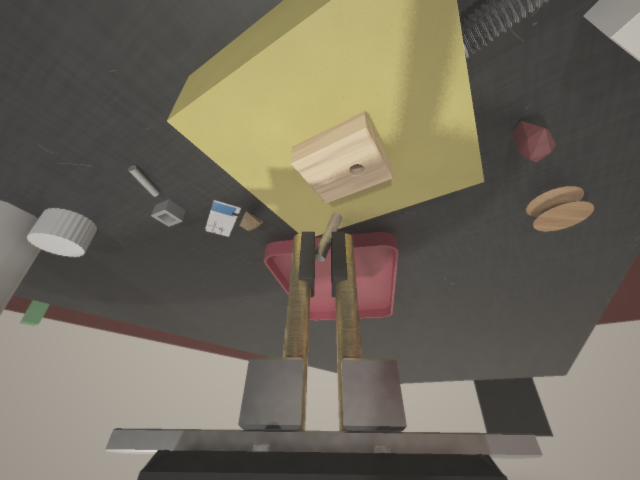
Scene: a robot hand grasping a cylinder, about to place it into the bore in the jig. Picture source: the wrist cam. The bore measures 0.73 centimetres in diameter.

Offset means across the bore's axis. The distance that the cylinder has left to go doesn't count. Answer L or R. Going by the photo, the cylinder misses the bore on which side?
L
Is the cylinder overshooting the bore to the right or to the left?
left
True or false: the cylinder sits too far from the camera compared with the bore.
True
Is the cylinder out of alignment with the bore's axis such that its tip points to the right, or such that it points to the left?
Right
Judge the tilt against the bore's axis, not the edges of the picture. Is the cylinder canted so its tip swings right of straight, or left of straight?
Right
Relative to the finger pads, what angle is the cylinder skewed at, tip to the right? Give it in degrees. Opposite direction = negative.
20
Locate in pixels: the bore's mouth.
[356, 170]
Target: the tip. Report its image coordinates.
[337, 216]
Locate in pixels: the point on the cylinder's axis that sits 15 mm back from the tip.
[328, 237]
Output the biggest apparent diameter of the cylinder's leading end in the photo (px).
11 px
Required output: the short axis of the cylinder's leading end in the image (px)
6 px
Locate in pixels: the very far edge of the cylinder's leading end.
[337, 219]
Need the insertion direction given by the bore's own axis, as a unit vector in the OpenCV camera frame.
[0.01, -0.84, 0.54]
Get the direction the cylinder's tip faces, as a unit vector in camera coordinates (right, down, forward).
[0.35, -0.79, 0.51]
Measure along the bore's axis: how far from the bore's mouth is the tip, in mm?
10.3 mm
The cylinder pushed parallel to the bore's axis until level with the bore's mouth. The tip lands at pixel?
[336, 202]
